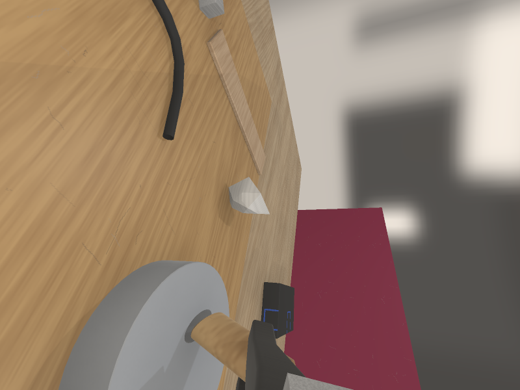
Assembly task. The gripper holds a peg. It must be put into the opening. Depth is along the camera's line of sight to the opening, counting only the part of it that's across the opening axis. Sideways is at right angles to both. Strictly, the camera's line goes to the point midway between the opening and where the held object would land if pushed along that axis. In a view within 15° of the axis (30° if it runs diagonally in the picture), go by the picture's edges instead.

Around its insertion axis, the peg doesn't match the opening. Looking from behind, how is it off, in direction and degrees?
Clockwise by 5°
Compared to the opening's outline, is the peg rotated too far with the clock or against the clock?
with
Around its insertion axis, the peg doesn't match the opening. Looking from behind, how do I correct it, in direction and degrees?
Counter-clockwise by 5°
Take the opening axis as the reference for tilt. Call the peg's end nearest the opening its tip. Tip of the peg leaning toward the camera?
No
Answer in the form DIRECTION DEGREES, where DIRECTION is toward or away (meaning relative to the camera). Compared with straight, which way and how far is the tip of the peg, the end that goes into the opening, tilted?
away 4
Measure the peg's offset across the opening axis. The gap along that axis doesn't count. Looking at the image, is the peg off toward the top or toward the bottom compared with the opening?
It's off toward the top of the image.
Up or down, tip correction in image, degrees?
Down 20°
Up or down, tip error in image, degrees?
Up 20°
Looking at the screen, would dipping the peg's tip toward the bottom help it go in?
Yes
